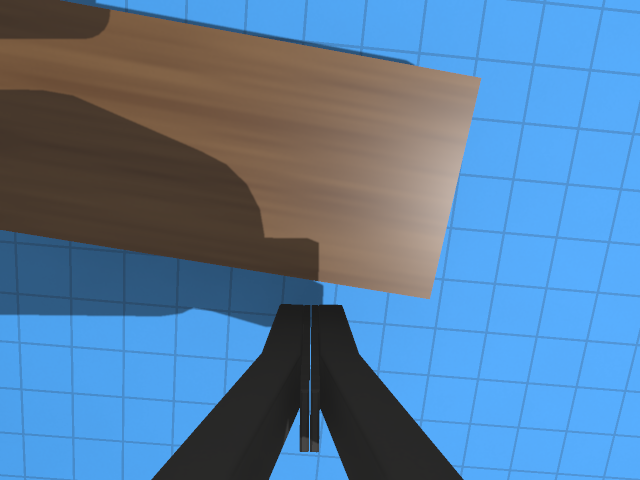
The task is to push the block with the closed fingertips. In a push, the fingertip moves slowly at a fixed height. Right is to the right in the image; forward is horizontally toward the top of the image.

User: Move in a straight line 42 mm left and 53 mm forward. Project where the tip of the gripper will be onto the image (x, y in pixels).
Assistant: [129, 115]

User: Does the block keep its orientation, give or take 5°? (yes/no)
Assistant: no

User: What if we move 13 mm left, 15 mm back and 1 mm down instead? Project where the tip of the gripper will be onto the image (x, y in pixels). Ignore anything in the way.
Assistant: [260, 379]
